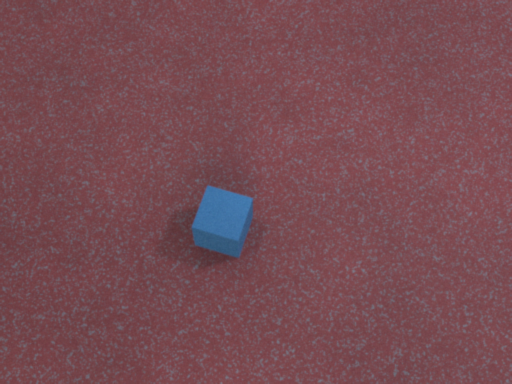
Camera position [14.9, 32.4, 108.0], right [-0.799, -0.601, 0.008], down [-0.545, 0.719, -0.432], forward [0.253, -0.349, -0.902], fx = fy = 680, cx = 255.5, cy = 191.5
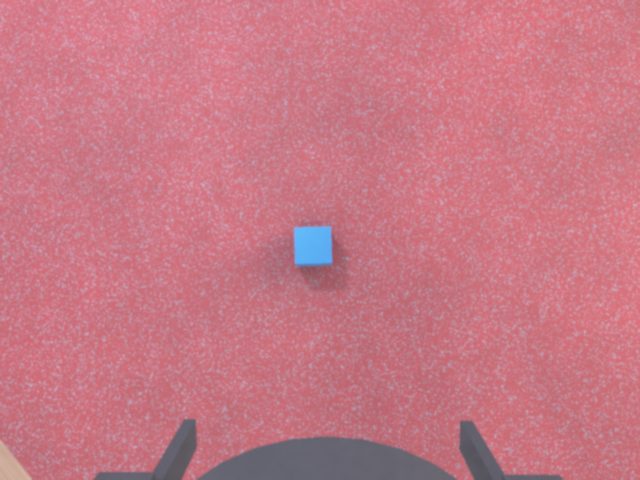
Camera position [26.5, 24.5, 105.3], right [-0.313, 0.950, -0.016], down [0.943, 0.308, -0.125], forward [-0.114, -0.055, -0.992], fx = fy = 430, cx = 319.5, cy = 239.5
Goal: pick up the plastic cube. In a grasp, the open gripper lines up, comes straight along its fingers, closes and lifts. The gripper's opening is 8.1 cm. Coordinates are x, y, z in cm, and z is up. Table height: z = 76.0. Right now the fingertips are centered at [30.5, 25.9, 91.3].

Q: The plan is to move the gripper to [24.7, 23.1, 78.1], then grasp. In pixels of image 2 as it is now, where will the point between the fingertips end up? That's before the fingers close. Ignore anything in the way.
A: [314, 259]

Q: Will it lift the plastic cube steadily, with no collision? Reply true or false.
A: true
